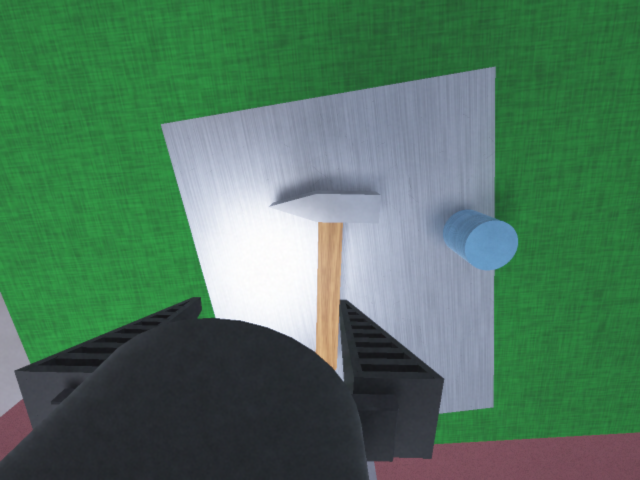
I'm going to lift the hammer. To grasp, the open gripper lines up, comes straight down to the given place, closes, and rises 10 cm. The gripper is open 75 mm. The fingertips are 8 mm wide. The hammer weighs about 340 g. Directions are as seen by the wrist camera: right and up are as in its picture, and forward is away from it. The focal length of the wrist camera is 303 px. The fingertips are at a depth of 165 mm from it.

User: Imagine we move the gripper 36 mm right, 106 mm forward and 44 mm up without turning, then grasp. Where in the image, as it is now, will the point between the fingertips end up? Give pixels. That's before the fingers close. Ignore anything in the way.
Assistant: (330, 230)

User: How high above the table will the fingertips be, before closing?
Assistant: 6 mm

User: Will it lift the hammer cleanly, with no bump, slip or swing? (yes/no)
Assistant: yes
